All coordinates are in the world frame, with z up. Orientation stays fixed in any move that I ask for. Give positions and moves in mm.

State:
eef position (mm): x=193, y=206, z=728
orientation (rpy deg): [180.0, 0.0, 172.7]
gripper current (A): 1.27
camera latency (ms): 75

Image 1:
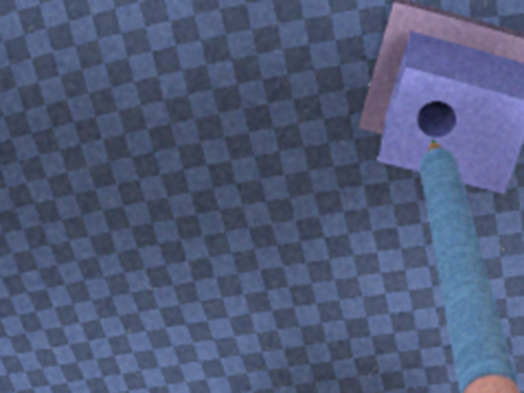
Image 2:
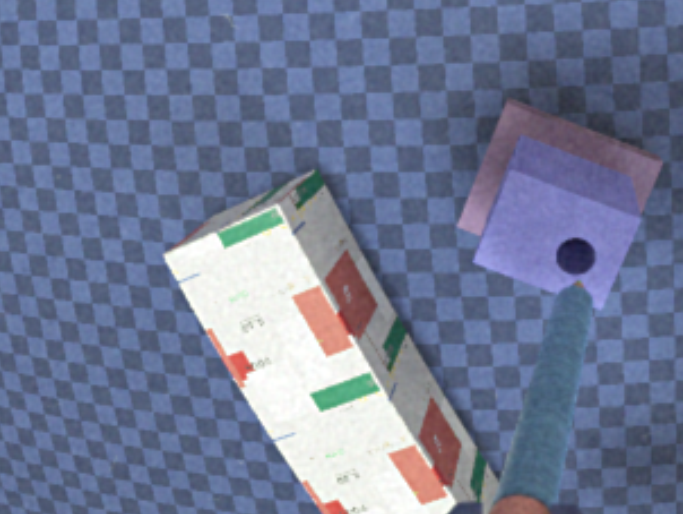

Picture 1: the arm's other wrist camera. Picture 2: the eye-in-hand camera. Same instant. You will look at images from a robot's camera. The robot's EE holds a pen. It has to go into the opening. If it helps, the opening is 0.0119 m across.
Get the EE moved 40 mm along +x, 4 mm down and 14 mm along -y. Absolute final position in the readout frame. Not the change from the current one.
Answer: x=233, y=192, z=724
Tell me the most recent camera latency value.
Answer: 75 ms
